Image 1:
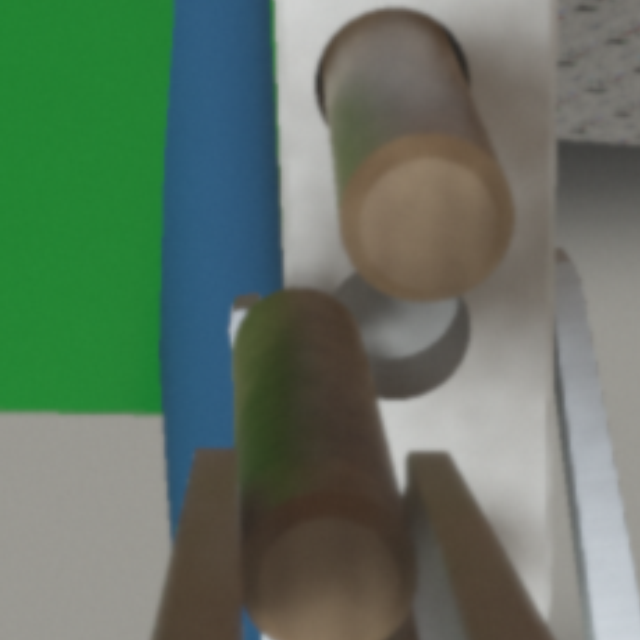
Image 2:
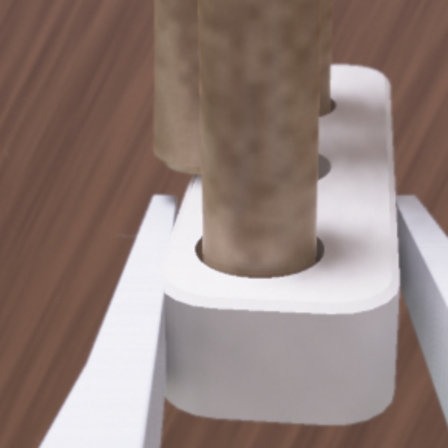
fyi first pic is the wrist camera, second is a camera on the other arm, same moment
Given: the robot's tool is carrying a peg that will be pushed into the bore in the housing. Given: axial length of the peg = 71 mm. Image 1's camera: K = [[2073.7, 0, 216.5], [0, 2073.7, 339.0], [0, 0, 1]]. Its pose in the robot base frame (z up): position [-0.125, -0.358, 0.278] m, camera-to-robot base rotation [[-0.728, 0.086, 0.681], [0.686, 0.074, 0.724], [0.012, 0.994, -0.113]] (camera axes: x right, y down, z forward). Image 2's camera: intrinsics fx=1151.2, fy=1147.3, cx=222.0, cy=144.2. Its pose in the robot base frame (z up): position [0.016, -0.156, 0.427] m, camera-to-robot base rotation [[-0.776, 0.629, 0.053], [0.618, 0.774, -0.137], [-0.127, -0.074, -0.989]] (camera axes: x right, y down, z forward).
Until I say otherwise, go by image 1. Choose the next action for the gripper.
Swing the peg's tail end 3.3° away from the camera, pivoting on its leading end. Shift the peg 11 mm right. Then slide it straight in.
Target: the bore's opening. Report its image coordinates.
[395, 331]
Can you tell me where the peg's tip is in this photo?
[297, 346]
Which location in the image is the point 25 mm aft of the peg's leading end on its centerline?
[306, 413]
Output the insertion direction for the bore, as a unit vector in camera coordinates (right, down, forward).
[0.03, -0.33, 0.94]
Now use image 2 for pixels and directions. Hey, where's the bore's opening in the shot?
[275, 165]
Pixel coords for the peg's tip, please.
[202, 162]
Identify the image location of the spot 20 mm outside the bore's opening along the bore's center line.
[276, 41]
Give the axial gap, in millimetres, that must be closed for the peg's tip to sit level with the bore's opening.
1 mm
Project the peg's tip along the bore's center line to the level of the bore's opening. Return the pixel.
[202, 166]
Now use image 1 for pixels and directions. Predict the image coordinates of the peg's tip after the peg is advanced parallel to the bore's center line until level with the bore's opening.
[297, 344]
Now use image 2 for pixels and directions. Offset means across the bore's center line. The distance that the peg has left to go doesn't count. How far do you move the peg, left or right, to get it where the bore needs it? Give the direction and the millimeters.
11 mm right
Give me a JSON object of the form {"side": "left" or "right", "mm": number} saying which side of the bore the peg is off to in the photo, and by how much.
{"side": "left", "mm": 11}
